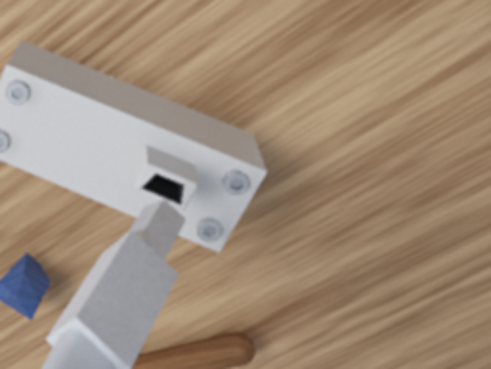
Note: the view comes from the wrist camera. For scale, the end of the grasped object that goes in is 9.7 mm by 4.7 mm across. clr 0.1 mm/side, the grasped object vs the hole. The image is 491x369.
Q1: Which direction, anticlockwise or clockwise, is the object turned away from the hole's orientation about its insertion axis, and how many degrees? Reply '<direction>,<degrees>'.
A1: clockwise,16
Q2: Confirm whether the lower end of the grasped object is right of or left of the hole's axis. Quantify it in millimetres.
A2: 0.5 mm right
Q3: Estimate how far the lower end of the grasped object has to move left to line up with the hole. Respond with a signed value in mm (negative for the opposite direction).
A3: 0.5
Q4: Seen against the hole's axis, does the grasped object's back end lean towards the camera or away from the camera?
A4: Away
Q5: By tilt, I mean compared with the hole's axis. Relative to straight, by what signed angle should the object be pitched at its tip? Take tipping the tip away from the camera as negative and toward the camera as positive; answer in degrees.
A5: -6°
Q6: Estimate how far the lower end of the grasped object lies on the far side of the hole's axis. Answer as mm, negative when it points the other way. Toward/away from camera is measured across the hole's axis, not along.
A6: -1.6
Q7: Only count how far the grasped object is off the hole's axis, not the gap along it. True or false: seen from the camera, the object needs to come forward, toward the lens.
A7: False
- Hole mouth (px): (165, 187)
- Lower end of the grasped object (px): (169, 212)
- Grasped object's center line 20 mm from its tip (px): (138, 266)
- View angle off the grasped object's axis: 39°
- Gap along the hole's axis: 15.8 mm
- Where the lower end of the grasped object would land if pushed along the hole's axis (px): (167, 181)
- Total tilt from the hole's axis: 21°
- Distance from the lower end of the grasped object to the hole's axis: 1.7 mm
